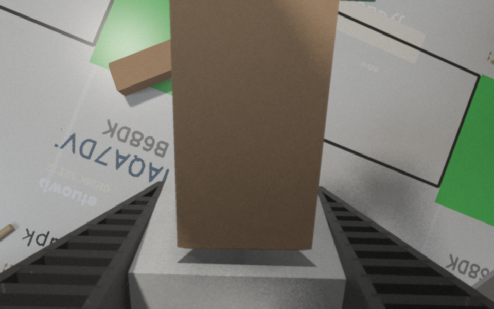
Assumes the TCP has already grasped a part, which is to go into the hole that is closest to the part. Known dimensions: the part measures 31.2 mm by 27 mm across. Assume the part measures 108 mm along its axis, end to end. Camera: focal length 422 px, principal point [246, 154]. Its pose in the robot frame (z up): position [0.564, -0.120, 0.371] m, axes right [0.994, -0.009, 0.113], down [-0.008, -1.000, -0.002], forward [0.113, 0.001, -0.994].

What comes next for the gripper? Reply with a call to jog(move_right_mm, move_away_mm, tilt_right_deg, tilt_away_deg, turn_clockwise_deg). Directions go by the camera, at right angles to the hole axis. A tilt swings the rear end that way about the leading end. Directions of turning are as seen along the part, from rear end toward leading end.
jog(0.9, 0.6, 0, 0, 1)
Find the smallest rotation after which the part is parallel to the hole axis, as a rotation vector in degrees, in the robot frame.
[0, 0, 0]
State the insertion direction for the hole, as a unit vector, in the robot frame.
[0.00, -0.92, -0.38]
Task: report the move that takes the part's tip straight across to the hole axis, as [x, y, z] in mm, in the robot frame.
[0.9, 0.2, -0.5]
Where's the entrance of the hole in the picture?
[247, 241]
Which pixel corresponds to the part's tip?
[244, 231]
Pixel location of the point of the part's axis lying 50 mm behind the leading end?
[251, 24]
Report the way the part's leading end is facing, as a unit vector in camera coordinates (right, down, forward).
[-0.04, 0.92, 0.38]
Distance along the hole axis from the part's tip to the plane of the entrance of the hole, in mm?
3.4 mm
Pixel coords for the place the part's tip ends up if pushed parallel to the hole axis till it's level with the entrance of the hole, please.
[243, 243]
